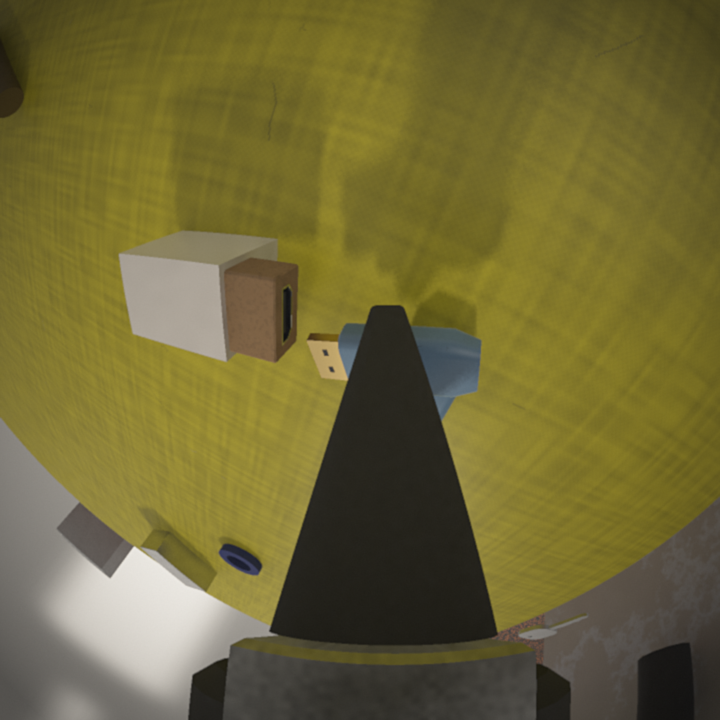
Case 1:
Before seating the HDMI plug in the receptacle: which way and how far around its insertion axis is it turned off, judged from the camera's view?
counterclockwise 17.9°
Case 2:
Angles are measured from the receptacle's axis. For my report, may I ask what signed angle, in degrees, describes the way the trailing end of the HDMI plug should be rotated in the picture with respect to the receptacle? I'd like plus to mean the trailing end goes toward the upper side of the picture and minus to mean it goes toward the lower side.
-8.7°
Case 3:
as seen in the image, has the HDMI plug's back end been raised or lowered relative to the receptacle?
it's been raised.
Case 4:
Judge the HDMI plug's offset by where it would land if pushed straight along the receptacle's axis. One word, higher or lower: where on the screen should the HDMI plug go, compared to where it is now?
higher
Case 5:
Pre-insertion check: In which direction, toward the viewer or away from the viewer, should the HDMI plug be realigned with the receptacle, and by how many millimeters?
Toward the viewer, 7.2 mm
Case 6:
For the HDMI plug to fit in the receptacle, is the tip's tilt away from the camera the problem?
Yes
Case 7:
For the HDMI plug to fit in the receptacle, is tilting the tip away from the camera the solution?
No
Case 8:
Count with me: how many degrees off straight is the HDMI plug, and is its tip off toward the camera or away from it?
8.5 degrees, away from the camera.
